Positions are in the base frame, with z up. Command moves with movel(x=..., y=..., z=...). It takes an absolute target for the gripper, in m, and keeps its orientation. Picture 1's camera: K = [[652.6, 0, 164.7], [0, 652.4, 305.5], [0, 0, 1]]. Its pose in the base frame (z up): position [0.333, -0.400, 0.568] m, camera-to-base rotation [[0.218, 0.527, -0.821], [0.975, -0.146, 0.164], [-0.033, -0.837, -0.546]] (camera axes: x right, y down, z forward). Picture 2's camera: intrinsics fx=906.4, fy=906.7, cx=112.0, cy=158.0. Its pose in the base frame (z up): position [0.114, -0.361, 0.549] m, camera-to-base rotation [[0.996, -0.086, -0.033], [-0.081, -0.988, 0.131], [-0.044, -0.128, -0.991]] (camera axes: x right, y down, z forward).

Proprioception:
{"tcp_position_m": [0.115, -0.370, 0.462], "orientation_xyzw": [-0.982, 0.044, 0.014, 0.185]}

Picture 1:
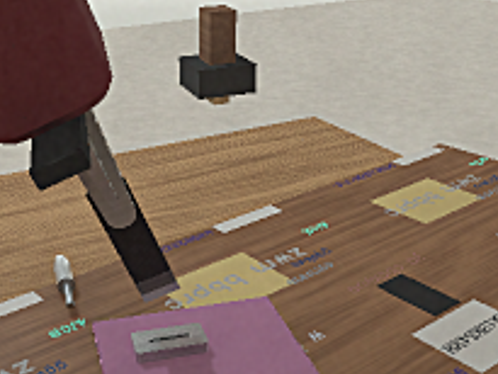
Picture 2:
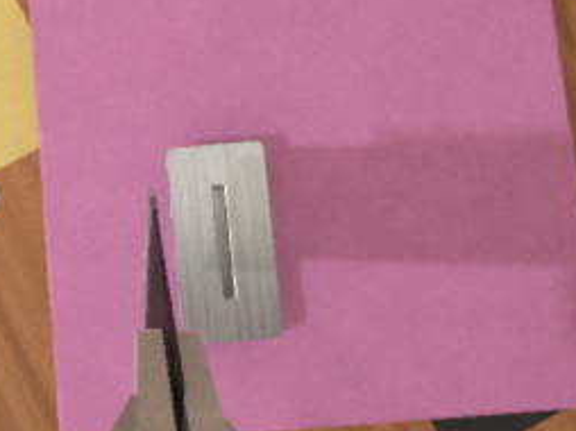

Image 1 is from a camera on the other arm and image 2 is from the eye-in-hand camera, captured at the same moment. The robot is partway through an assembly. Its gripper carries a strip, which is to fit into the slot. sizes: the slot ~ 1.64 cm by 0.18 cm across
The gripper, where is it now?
[0.115, -0.370, 0.462]
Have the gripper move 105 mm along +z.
movel(x=0.115, y=-0.370, z=0.567)
